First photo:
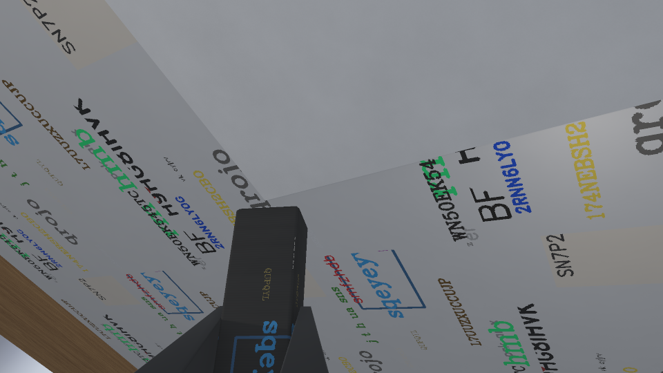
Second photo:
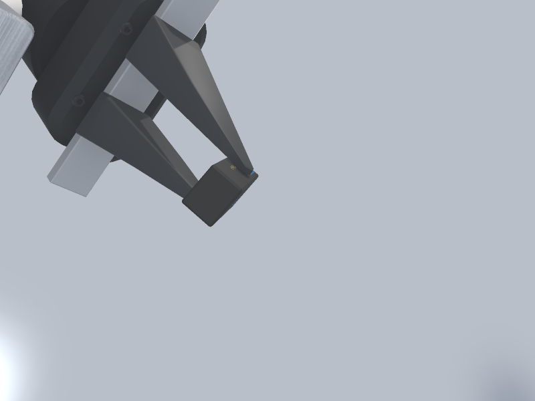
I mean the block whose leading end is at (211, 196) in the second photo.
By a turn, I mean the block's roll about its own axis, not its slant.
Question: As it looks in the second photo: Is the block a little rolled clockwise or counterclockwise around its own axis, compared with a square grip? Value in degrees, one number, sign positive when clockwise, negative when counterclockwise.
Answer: 5

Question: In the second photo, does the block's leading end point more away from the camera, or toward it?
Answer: Toward

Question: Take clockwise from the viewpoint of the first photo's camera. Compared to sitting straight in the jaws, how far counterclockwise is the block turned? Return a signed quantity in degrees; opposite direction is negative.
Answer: 5

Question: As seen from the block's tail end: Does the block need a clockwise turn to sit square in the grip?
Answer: Yes

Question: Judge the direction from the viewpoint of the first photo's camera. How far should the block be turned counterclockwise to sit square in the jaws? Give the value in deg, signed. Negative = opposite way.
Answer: -5
